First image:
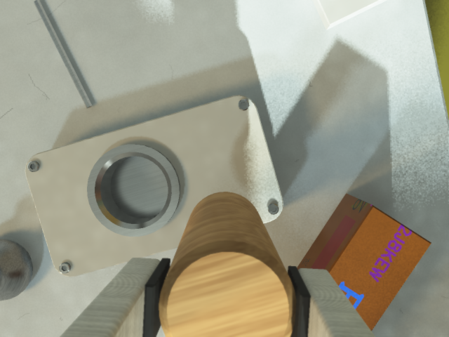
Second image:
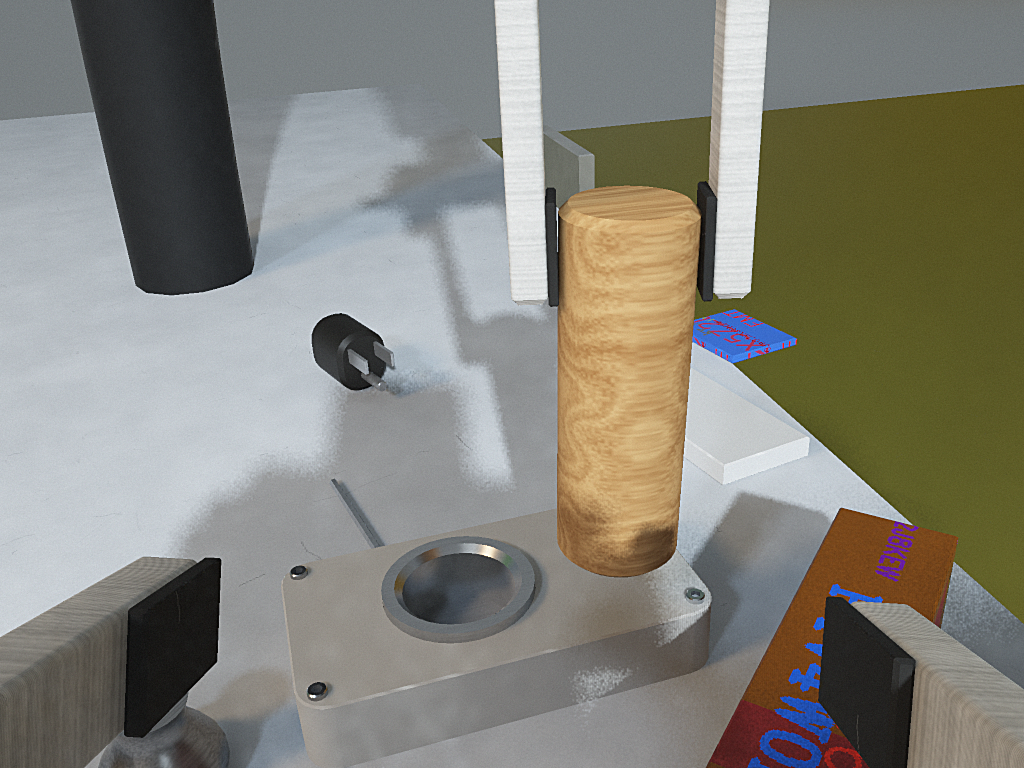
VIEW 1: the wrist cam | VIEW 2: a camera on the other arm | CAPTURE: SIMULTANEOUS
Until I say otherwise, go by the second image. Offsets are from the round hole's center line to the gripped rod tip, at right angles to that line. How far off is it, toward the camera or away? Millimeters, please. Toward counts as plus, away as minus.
+13 mm
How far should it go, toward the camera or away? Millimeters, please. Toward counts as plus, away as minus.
-13 mm
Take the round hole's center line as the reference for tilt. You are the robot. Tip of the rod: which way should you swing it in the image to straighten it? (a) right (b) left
a
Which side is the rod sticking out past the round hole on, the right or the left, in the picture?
right
